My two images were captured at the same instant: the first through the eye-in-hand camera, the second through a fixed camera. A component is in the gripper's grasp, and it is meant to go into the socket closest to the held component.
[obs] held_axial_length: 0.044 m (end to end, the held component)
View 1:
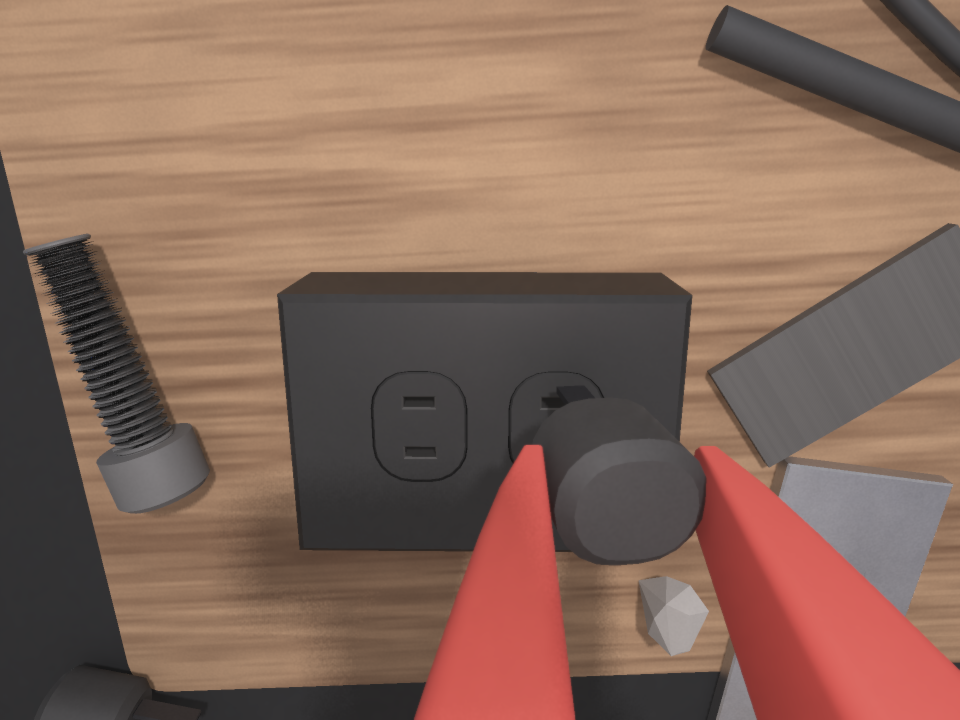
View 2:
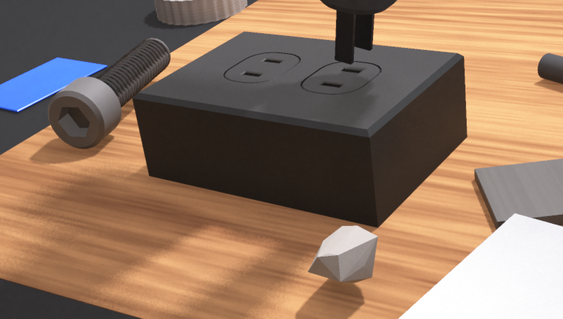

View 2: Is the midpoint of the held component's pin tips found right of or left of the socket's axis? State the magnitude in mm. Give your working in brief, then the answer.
Tip at x=353, y=55, socket at x=341, y=77
Gap along the axis ≈ 5.8 mm
Pushed straight in, it lands at x=355, y=71
Its miss has a component of 14.6 px right
Scale that way ≈ 3.01 px/mm
Offset = 14.6 / 3.01 = 4.9 mm
Answer: 4.9 mm right

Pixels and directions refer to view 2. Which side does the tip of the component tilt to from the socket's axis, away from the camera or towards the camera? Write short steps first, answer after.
If it were straight, the component would be seen about 69° from end-on
It's seen about 65° from end-on
Its tail end leans 69 - 65 = 4° towards the camera, so its tip points away from the camera
Answer: away

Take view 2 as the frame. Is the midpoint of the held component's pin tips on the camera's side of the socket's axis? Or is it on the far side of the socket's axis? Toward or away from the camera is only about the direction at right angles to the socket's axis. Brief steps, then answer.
View 2: tip at x=353, y=55, socket at x=341, y=77
View 1: tip at x=568, y=415, socket at x=556, y=428
Let g be the gap along the axis, d the offset away from view 2's camera, and s the offset to the right in view 2
s ≈ 4.8 mm
In view 2 it looks 6.7 mm out along the axis: 0.93 g + 0.37 d = 6.7
In view 1 it looks -2.4 mm out along the axis: 0.39 g - 0.87 d - 0.3 s = -2.4
Solving: g = 5.7 mm, d = 3.7 mm
Answer: far side

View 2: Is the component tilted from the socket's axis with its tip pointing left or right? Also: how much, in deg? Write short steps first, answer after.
Tip at x=353, y=55
10 mm back along its center line: x=355, y=27
If it were straight, that would be at x=350, y=26
The difference has a component of 4.0 px right
At about 3.07 px/mm, that's 4.0 / 3.07 = 1.3 mm
Its tail end leans asin(1.3 / 10) = 7° that way, so its tip points left
Answer: 7° left

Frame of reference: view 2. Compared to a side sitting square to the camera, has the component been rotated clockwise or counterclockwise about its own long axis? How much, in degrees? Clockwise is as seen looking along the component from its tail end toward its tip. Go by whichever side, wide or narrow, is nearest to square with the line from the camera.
29° clockwise
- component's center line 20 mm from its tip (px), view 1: x=594, y=451
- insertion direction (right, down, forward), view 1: [0.01, -0.29, 0.96]
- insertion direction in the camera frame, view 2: [0.13, 0.89, 0.45]
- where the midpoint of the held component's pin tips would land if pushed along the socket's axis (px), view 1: x=566, y=406

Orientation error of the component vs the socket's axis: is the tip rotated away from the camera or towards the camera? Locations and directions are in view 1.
towards

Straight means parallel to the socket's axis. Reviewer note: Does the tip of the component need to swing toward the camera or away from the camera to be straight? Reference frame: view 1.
The tip needs to swing 2° away from the camera.
